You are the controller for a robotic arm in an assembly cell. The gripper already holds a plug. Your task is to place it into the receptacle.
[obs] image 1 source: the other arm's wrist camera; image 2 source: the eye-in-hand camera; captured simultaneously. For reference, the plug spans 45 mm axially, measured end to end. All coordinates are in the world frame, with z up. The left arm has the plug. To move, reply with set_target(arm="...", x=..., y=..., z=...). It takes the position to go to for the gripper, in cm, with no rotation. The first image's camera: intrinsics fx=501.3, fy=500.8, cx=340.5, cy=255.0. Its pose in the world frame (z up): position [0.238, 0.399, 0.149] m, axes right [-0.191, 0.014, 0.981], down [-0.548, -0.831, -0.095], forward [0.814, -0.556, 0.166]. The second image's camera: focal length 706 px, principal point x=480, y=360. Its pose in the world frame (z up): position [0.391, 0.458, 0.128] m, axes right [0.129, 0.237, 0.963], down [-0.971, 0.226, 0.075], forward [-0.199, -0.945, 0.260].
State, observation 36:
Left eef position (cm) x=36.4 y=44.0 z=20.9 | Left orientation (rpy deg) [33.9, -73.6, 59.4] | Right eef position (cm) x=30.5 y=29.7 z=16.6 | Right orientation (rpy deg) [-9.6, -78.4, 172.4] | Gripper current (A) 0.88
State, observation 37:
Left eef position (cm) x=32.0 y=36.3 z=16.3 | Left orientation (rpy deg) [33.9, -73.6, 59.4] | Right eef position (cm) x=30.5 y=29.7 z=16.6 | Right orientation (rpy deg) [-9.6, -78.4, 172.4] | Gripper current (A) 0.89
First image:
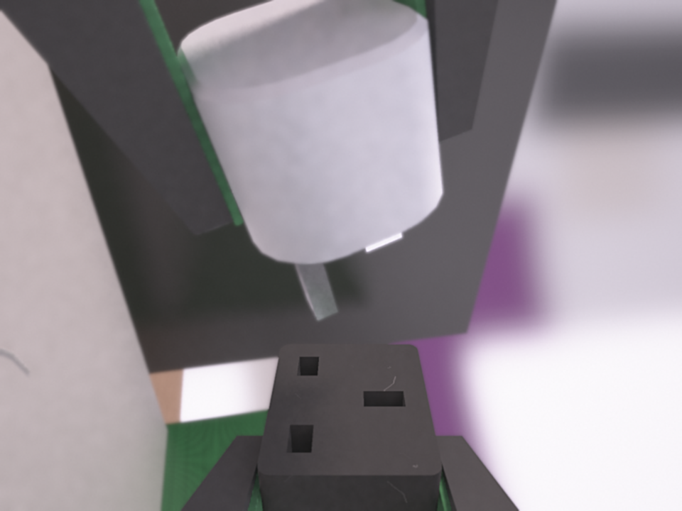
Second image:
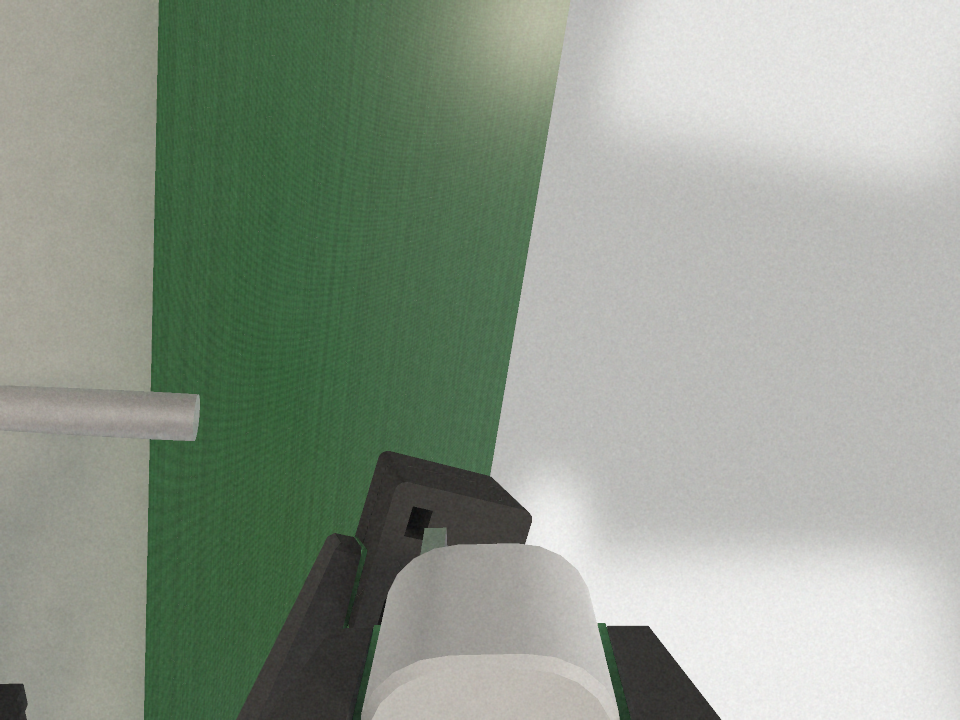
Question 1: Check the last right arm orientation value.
[-9.6, -78.4, 172.4]
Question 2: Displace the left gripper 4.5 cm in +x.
set_target(arm="left", x=36.5, y=36.3, z=16.3)
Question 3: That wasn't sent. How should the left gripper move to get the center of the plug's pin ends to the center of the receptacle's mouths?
set_target(arm="left", x=30.7, y=33.5, z=16.1)
